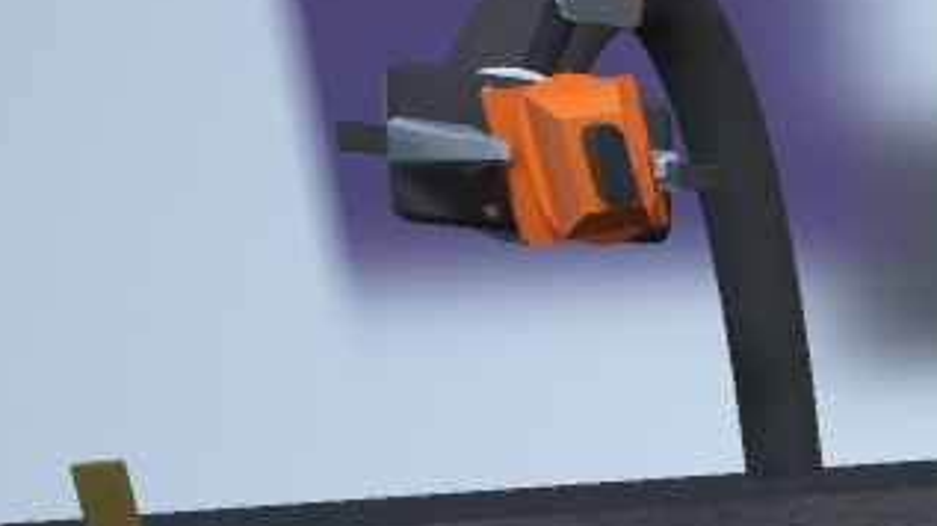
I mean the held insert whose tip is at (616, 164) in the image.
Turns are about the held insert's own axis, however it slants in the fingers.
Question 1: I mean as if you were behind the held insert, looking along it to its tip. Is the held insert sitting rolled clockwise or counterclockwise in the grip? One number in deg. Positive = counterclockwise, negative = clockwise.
-14.8

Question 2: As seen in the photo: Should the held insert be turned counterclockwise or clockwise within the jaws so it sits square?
clockwise
